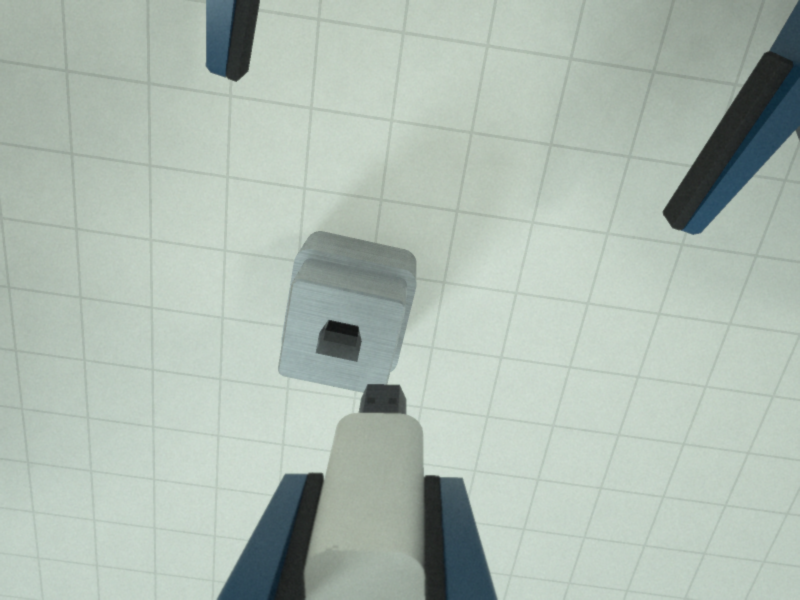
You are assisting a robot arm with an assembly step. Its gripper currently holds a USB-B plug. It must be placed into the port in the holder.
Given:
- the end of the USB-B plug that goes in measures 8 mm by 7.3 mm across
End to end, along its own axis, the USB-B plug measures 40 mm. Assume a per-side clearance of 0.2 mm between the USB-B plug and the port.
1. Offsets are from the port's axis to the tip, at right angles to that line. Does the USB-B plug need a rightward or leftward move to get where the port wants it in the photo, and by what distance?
Leftward, 10 mm
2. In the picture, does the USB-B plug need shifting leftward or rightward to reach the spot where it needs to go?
It needs shifting leftward.
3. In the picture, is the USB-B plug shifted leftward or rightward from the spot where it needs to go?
It's shifted rightward.
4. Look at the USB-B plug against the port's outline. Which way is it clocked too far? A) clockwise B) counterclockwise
B
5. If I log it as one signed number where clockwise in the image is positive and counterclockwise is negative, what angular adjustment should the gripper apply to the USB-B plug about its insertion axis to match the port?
12°
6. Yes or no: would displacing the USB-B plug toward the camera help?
Yes
